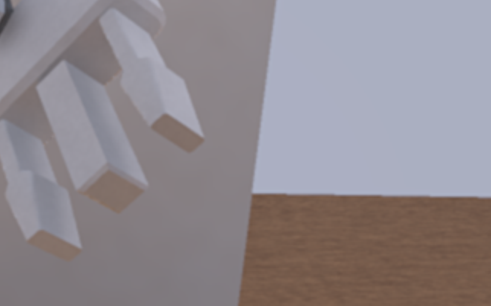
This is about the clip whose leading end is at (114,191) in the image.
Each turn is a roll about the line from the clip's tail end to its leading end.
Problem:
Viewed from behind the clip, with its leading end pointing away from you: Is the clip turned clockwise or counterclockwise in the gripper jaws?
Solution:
Counterclockwise
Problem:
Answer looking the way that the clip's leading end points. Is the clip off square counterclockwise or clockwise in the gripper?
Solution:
Counterclockwise
